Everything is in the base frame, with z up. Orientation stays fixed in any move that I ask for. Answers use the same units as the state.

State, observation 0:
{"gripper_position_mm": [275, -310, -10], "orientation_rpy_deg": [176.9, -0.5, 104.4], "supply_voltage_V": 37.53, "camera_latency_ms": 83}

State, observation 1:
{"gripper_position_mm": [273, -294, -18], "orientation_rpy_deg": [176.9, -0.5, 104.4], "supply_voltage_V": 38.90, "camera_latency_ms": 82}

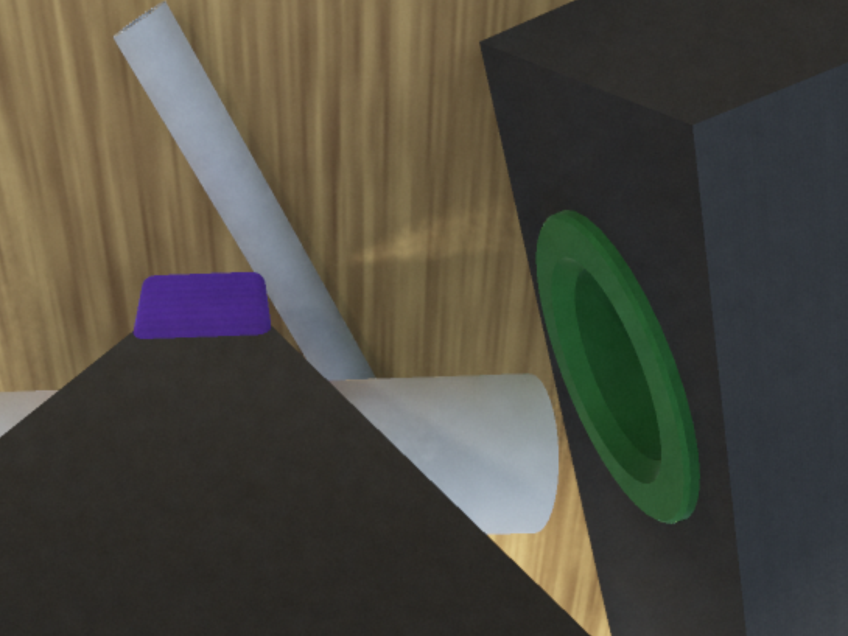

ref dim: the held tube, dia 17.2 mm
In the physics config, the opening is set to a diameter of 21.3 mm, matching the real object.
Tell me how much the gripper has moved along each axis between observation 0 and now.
[-2, 16, -8]
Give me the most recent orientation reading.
[176.9, -0.5, 104.4]
